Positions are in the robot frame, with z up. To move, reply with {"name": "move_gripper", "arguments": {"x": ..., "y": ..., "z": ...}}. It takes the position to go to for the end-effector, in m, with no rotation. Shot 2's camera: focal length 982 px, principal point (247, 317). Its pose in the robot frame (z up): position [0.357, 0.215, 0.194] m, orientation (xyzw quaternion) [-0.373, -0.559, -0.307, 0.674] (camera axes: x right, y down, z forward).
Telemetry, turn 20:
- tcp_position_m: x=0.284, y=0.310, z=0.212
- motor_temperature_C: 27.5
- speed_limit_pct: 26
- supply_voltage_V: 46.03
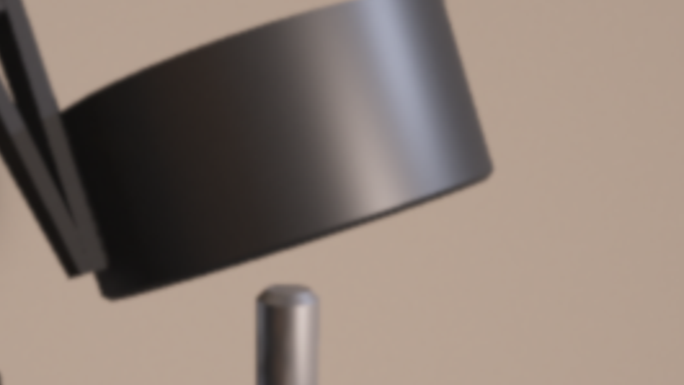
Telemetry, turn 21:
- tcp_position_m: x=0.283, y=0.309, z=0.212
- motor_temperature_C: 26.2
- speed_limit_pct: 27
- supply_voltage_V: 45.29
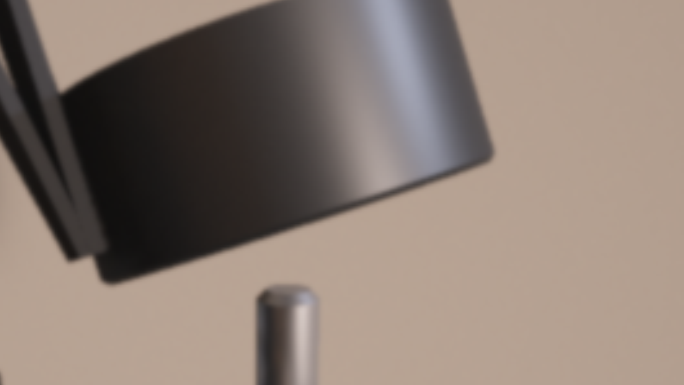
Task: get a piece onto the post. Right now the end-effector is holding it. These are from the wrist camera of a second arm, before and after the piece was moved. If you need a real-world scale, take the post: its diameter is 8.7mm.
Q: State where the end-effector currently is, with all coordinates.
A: x=0.283, y=0.309, z=0.212
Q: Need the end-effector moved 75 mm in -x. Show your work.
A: Now at x=0.283, y=0.309, z=0.212
Move by x=-0.075, y=0.000, z=0.000
x: 0.283 - 0.075 = 0.208
y: 0.309 + 0.000 = 0.309
z: 0.212 + 0.000 = 0.212
=> {"name": "move_gripper", "arguments": {"x": 0.208, "y": 0.309, "z": 0.212}}
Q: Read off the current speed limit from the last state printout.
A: 27%
